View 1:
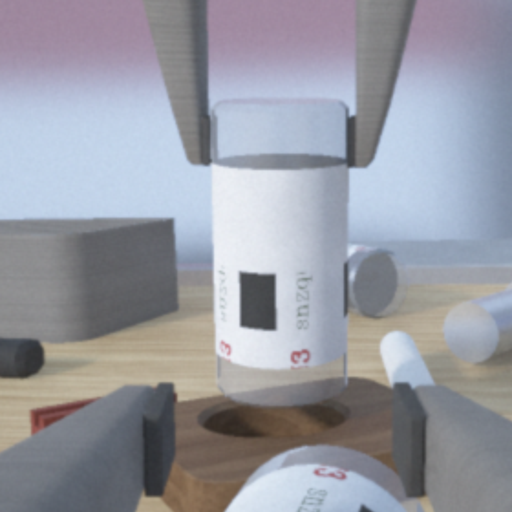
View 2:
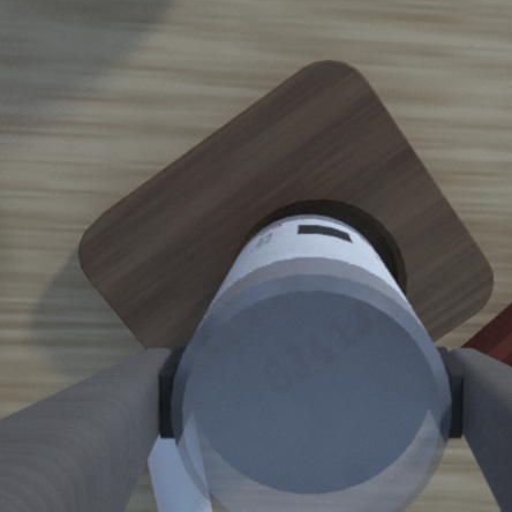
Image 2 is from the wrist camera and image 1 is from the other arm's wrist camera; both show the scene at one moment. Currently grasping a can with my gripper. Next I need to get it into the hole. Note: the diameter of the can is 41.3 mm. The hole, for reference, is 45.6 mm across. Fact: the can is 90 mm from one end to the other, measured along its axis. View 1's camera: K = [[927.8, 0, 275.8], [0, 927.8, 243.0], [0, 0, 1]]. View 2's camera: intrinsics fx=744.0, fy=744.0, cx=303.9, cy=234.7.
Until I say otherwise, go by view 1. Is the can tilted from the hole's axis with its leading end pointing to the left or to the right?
left

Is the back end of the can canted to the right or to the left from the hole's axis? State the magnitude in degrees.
right, 2°

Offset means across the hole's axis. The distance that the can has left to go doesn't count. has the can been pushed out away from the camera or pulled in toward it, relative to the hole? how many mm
pulled in toward the camera, 2.3 mm

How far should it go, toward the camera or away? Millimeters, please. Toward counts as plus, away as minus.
-2.3 mm

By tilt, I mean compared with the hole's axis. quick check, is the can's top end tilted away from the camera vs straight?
no

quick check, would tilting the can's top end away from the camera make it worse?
no
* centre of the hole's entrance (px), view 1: (273,414)
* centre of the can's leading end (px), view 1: (282,387)
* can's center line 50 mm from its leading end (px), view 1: (280,233)
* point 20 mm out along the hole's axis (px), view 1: (271,353)
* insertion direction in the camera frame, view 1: [0.04, 0.99, 0.09]
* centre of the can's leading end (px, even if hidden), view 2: (308,291)
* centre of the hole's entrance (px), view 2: (318,286)
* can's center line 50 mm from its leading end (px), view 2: (309,342)
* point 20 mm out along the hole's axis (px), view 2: (324,310)
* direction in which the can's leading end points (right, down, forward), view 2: [0.00, -0.13, 0.99]
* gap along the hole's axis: 9.5 mm
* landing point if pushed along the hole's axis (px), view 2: (306,281)
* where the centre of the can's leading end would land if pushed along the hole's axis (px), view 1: (283,416)
